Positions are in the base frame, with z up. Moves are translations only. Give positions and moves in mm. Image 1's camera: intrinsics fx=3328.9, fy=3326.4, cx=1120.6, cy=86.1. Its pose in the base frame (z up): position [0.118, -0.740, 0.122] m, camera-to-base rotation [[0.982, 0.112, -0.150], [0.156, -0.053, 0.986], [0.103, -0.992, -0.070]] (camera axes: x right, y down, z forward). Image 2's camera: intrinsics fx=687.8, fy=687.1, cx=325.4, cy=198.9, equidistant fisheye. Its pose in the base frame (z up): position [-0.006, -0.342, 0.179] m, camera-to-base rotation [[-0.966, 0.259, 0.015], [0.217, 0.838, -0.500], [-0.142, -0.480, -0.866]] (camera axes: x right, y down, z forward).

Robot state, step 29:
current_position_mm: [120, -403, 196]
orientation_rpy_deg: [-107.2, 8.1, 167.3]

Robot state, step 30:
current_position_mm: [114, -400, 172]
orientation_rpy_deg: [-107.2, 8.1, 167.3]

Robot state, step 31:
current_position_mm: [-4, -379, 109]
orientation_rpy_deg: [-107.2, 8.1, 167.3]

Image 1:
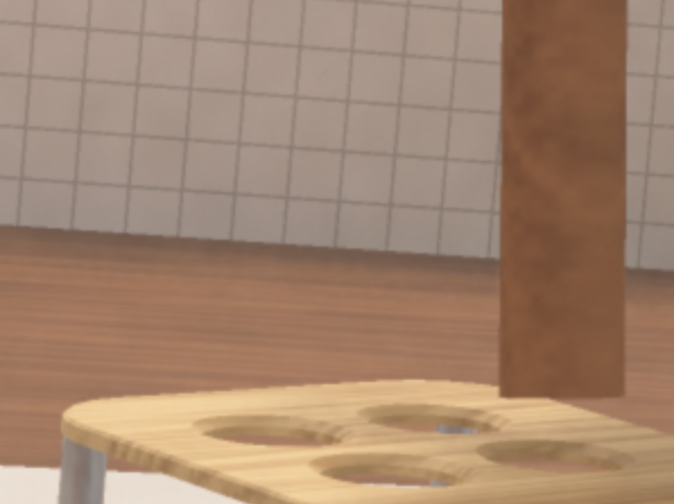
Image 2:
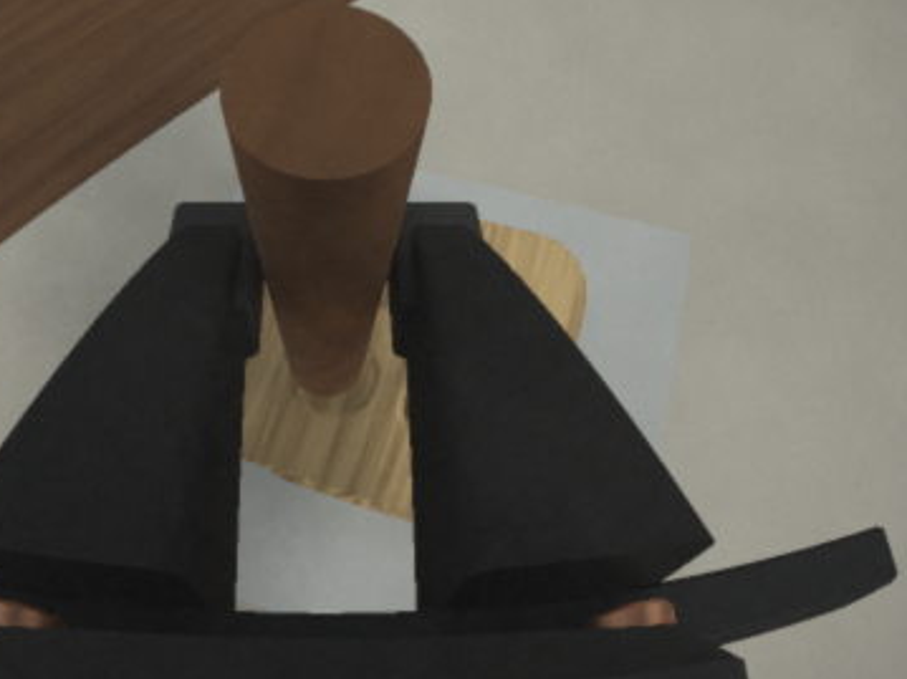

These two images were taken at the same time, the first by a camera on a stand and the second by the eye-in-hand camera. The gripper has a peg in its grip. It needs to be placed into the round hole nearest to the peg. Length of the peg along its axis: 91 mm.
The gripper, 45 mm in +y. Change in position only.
[0, 45, 0]
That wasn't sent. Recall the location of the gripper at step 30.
[114, -400, 172]
